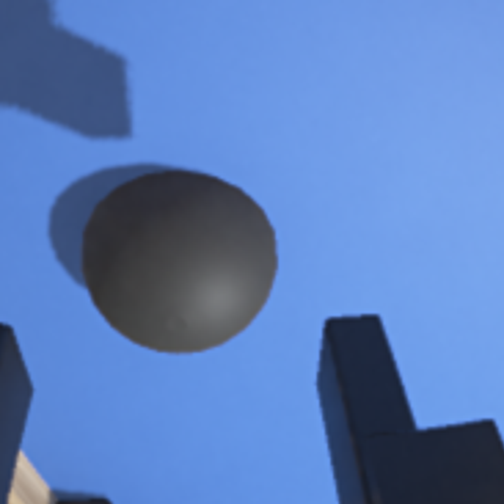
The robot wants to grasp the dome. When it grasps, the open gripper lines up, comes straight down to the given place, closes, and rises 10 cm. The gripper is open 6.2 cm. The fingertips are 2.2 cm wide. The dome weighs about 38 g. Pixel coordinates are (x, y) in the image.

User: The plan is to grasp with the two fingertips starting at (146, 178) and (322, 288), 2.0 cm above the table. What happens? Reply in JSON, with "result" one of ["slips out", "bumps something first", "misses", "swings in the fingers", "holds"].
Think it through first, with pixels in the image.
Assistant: Way in: clear.
The fingers overlap it by 0.7 cm from their tips.
They meet a corner or a slope.
That's too steep for friction to hold.
Answer: {"result": "slips out"}
